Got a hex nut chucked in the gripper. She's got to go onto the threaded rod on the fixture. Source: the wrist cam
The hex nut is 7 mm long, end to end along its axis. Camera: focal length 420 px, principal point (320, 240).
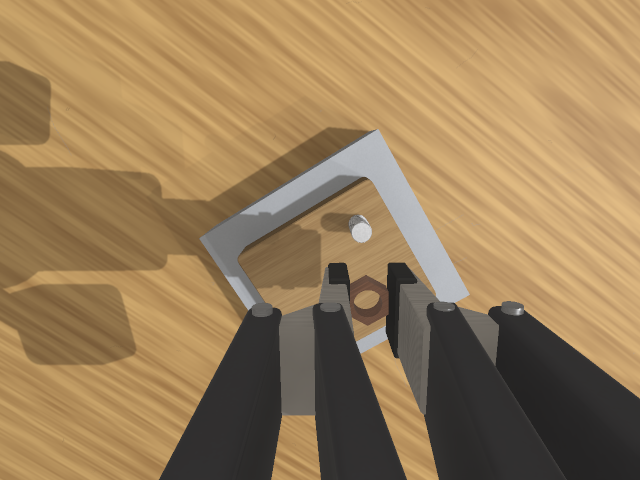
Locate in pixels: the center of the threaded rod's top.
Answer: (361, 232)

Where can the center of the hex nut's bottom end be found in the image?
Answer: (365, 296)

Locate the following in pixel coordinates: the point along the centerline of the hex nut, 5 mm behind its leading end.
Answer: (367, 301)

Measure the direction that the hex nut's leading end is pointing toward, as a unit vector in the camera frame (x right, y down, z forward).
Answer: [0.00, -0.22, 0.97]

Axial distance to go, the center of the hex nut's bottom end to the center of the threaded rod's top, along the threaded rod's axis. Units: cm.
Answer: Hard to tell when looking along the axis: about 0.90 to 2.60 cm. A side view would settle it.

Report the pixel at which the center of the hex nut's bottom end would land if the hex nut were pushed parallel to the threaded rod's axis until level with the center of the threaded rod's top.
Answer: (359, 275)

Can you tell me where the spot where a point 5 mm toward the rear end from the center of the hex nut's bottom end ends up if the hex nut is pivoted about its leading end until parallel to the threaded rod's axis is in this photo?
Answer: (367, 301)

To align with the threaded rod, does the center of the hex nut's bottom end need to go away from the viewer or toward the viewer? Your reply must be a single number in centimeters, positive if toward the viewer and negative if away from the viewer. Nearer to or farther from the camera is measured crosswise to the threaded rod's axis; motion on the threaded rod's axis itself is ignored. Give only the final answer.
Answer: 1.55

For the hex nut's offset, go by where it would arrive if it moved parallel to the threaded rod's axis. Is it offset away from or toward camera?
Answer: Away

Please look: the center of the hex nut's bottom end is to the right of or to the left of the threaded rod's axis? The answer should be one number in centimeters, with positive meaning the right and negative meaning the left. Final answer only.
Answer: -0.58

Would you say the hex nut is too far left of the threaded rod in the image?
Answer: Yes
